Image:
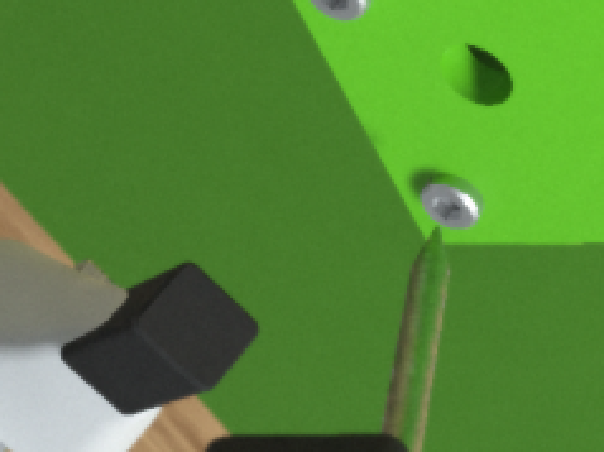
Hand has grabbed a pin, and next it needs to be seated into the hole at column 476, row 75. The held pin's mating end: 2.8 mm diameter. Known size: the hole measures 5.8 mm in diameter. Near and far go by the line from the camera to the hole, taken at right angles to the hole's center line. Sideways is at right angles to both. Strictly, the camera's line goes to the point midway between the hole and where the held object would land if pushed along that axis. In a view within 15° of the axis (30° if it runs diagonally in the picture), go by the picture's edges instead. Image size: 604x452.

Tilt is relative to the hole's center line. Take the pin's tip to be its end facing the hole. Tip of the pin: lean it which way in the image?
Right
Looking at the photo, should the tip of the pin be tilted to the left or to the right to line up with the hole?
To the right.
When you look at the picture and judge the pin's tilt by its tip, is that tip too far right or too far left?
The tip is too far left.
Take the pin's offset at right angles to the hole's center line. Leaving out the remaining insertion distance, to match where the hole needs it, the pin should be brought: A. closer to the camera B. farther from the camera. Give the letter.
A
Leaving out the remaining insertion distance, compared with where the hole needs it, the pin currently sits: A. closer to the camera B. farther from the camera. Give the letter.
B
